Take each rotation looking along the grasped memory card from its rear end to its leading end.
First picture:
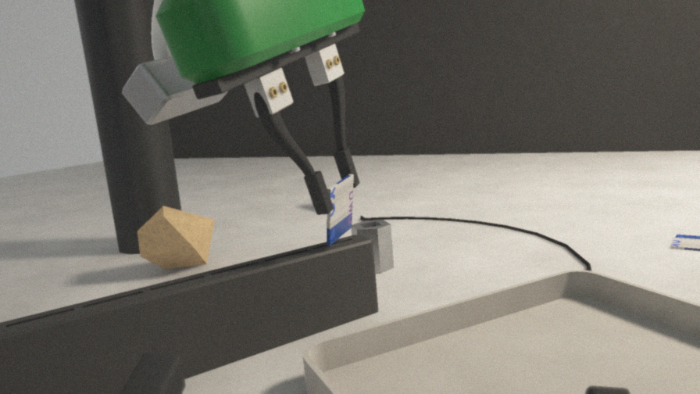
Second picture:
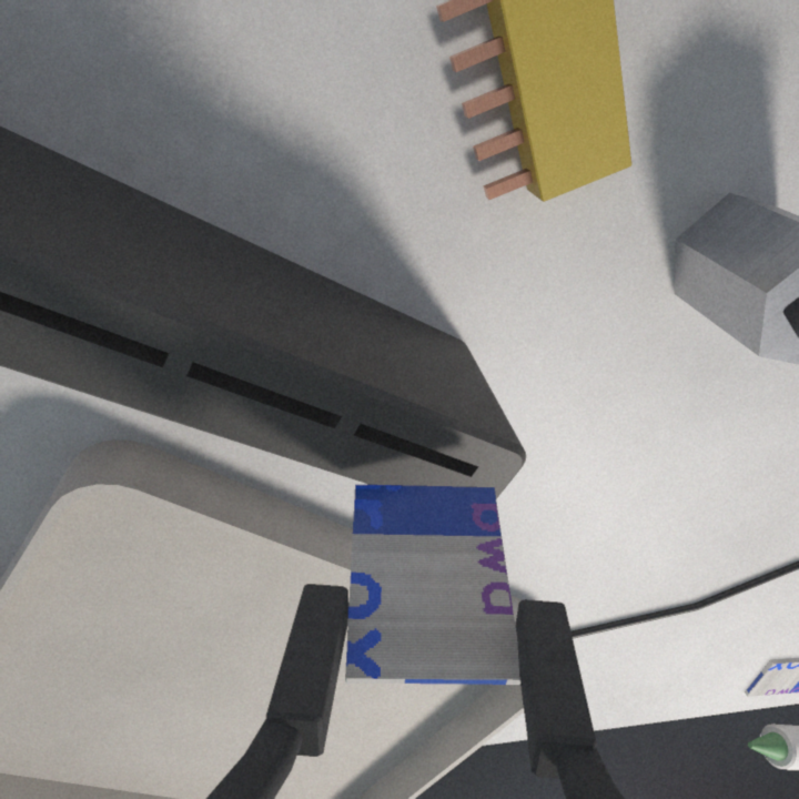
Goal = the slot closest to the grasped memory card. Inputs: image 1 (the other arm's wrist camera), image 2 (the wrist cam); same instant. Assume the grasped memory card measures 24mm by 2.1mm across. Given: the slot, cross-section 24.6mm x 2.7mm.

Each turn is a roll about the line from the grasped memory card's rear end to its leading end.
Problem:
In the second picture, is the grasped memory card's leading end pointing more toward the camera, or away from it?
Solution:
Away
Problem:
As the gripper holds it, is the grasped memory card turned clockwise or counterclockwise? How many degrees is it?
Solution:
Clockwise, 3°
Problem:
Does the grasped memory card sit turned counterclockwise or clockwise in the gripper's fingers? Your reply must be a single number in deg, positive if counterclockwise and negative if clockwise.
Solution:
-3
